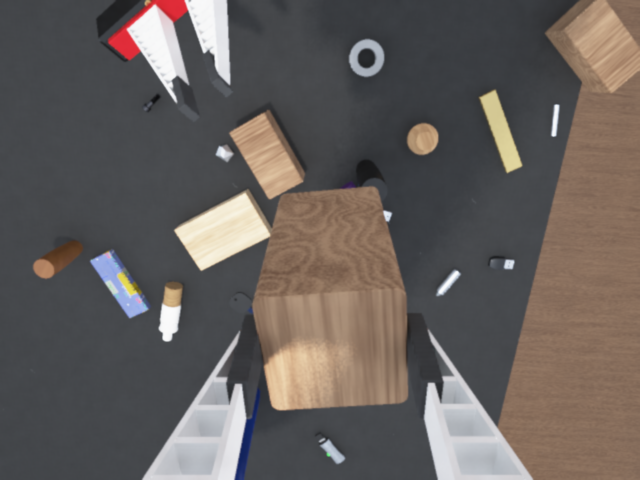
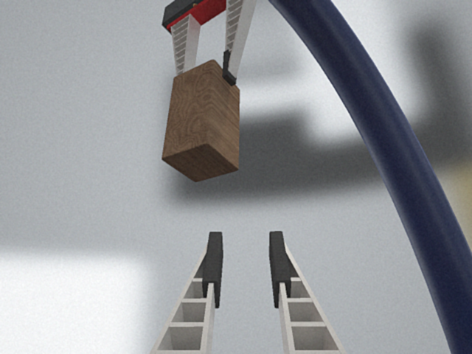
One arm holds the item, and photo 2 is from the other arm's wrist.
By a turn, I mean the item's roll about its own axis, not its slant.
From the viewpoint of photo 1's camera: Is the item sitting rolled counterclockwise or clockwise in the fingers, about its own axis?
counterclockwise
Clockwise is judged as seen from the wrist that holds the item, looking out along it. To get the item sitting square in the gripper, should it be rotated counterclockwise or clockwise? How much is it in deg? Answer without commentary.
clockwise, 4°
